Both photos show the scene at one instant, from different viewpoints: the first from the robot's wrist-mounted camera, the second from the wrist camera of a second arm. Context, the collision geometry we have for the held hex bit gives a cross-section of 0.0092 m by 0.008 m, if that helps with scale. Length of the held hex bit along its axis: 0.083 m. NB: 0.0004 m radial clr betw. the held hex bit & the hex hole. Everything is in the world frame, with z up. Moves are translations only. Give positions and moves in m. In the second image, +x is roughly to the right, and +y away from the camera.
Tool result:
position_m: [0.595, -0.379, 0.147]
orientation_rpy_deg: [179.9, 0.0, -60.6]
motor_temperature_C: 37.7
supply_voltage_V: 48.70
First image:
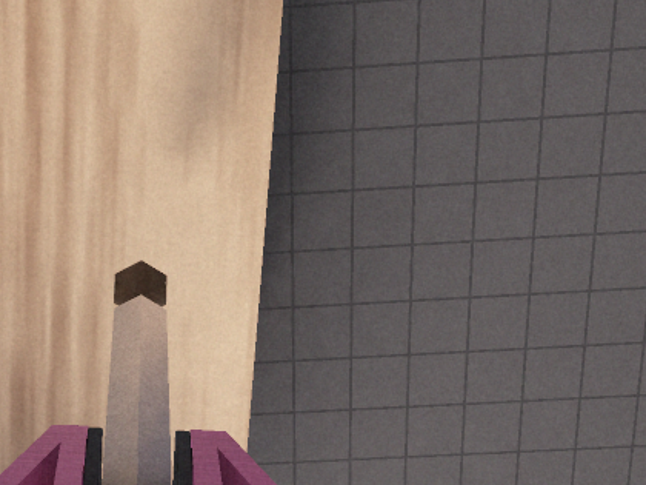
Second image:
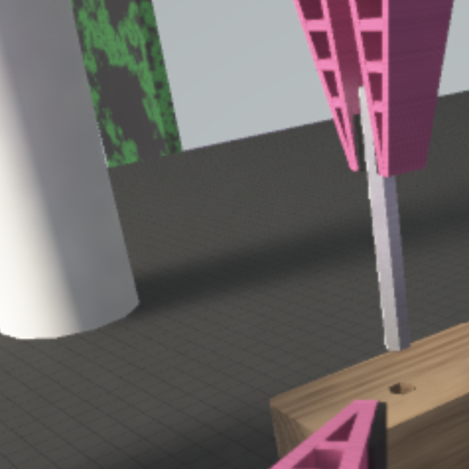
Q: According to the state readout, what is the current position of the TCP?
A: [0.595, -0.379, 0.147]
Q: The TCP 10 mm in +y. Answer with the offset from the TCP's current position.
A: [0.000, 0.010, 0.000]
